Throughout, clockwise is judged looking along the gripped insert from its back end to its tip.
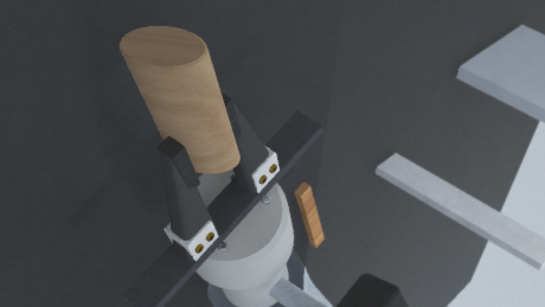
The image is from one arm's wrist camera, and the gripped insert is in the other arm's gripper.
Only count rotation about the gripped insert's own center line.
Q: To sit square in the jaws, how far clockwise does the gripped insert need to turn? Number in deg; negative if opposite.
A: -27.4
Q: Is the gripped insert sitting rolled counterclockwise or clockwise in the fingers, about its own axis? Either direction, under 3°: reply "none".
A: clockwise
